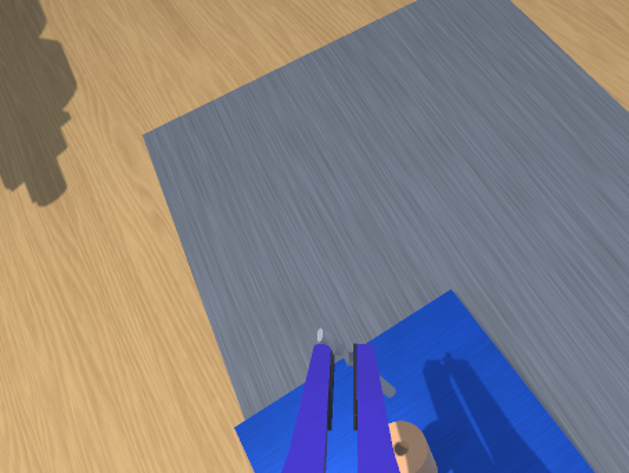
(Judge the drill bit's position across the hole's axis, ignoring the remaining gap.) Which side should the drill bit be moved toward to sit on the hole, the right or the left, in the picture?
right
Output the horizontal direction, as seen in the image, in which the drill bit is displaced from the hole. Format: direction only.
left
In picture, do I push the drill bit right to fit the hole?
Yes
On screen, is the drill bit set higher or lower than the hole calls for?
higher
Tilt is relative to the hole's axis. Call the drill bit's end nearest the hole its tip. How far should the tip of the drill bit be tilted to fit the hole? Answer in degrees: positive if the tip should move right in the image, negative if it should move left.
-12°
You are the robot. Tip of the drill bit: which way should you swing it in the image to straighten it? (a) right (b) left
b
